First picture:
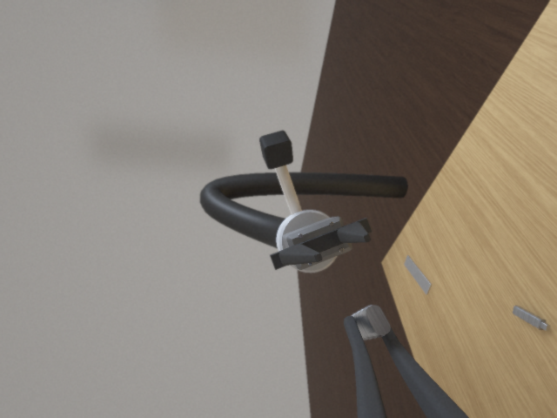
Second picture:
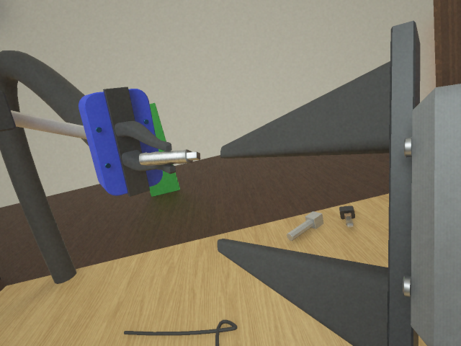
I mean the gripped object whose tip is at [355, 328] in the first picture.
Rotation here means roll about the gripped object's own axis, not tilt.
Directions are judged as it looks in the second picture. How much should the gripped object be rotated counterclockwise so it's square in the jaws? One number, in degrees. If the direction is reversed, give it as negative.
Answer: 23
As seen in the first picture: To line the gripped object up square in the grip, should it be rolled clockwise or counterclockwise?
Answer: clockwise
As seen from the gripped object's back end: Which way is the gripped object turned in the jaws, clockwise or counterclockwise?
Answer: counterclockwise
